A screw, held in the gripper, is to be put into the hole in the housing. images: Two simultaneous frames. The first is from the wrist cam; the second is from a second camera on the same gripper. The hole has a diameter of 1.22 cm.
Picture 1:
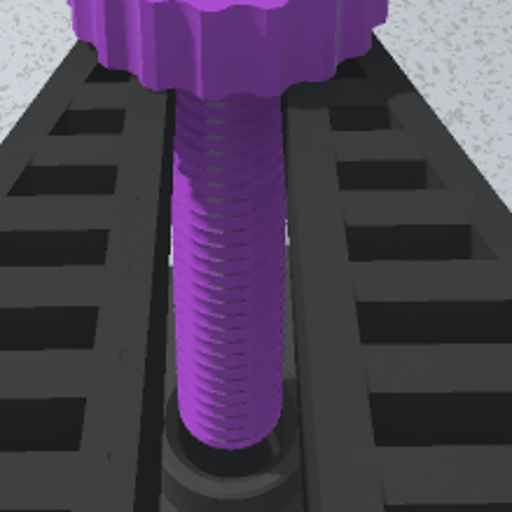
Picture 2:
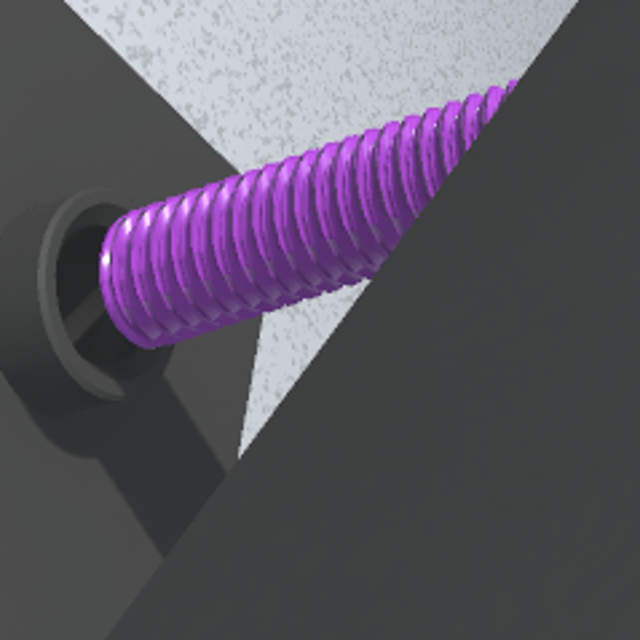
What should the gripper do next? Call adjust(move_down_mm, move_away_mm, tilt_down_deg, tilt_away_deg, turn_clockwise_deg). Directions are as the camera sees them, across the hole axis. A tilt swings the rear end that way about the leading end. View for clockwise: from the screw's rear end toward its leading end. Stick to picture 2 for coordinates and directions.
adjust(0.1, 0.0, 0, 0, 0)
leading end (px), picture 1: x=230, y=402
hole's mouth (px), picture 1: x=231, y=418
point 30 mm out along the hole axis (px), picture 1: x=228, y=224
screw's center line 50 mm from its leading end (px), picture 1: x=228, y=45
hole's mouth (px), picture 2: x=117, y=289
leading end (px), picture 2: x=141, y=280
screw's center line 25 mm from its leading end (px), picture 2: x=397, y=194
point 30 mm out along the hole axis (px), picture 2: x=423, y=185
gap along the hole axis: 2.5 mm
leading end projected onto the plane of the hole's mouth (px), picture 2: x=117, y=288
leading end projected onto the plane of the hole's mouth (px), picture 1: x=230, y=417
